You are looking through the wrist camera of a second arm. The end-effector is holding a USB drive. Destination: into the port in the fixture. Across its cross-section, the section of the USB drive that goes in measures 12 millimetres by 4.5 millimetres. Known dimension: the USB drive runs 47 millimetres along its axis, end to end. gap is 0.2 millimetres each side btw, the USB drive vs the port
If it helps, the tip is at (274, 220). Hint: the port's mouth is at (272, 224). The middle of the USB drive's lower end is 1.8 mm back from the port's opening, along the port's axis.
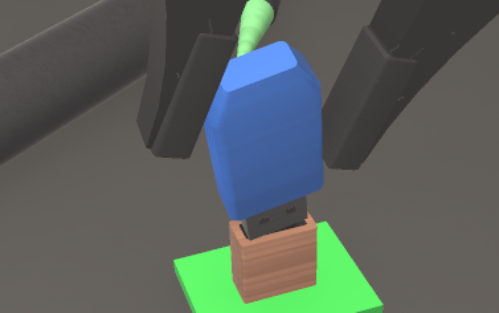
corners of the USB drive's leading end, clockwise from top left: (241, 222), (299, 200), (308, 218), (249, 241)
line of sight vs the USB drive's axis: 29°
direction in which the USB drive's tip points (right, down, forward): [0.15, 0.53, 0.83]
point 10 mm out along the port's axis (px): (271, 183)
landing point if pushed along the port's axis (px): (274, 227)

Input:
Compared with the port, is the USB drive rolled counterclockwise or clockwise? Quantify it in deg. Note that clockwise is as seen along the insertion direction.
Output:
1° counterclockwise

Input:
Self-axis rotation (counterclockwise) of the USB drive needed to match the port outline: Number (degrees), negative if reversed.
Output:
-1

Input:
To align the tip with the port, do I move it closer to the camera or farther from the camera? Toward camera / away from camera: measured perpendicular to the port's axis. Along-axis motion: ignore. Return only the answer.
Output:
farther

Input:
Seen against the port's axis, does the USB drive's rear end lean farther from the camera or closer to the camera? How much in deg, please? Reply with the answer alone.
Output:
21° closer

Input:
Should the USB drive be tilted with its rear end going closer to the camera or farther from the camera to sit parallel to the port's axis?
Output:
farther

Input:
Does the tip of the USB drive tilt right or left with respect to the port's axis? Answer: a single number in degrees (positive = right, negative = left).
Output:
+3

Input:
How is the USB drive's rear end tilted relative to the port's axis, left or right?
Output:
left

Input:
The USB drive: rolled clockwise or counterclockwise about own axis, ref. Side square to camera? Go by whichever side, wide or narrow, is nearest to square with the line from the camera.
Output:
counterclockwise
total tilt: 21°
